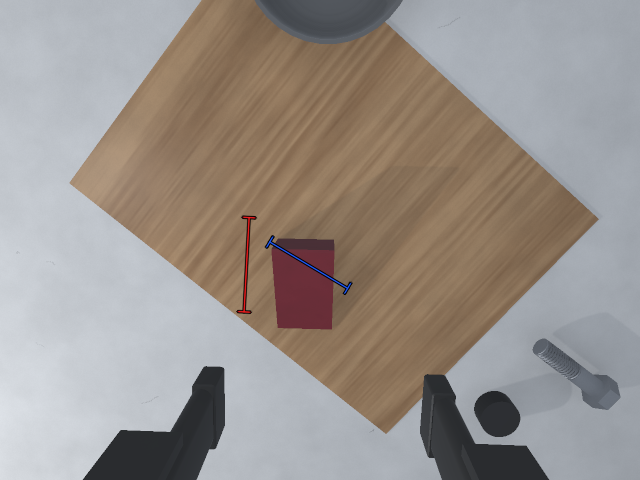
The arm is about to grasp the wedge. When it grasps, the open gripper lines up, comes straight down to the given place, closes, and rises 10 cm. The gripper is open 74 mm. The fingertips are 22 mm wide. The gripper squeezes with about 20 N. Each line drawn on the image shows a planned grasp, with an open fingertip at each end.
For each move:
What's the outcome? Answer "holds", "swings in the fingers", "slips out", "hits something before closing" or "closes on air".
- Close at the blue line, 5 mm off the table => holds
